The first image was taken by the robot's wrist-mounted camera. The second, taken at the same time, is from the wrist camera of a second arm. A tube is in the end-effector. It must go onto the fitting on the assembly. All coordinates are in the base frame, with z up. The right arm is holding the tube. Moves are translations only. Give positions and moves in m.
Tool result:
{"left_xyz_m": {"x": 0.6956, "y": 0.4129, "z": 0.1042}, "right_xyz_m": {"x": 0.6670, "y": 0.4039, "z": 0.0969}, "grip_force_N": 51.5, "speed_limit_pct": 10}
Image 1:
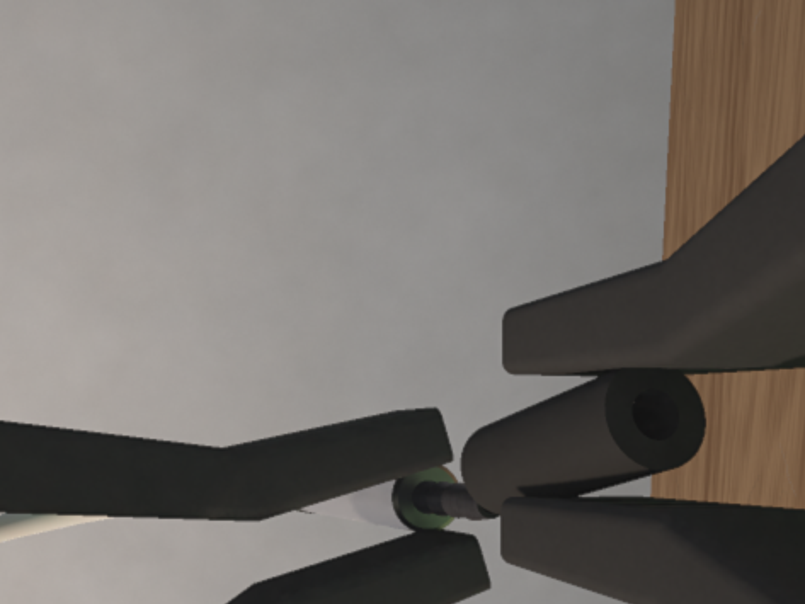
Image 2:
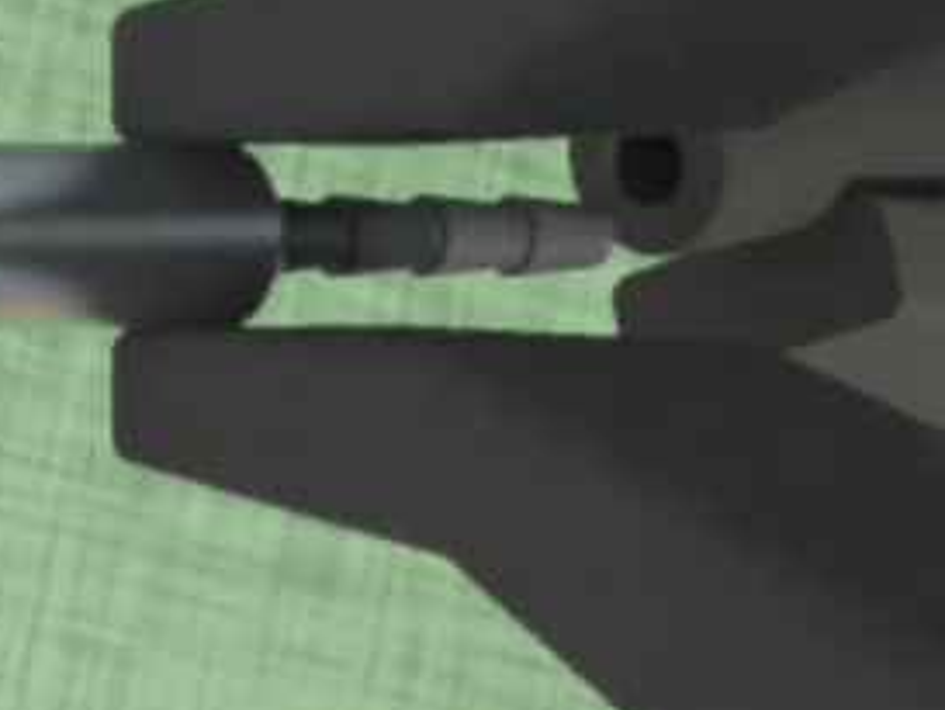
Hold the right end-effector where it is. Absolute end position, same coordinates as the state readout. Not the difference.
{"x": 0.6670, "y": 0.4039, "z": 0.0969}
